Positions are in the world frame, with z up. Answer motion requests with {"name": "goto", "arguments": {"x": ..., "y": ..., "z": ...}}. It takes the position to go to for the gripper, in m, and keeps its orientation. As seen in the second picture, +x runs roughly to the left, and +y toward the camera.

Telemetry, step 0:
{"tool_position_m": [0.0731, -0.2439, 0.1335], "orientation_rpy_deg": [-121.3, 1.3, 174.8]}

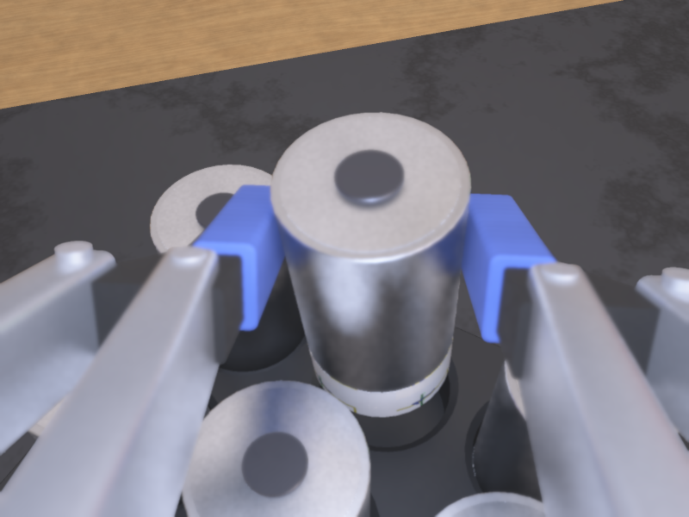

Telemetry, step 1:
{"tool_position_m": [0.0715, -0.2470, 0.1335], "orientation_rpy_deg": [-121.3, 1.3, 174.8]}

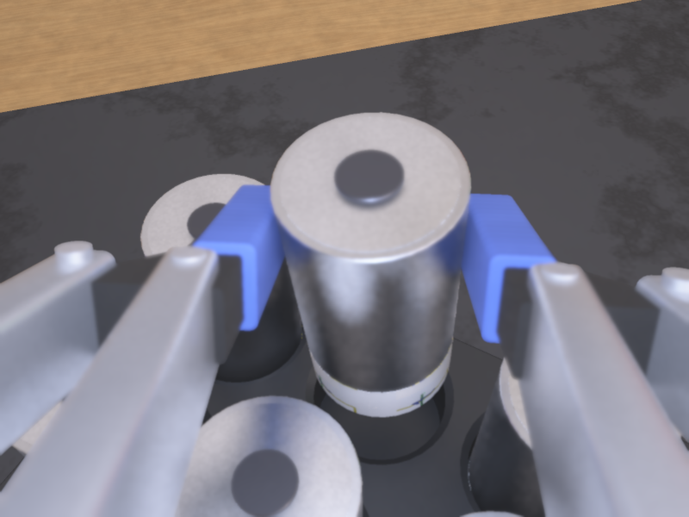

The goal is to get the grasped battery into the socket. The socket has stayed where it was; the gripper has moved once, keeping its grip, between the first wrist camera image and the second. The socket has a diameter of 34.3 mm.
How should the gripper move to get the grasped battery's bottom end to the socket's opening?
{"name": "goto", "arguments": {"x": 0.0718, "y": -0.2445, "z": 0.1173}}
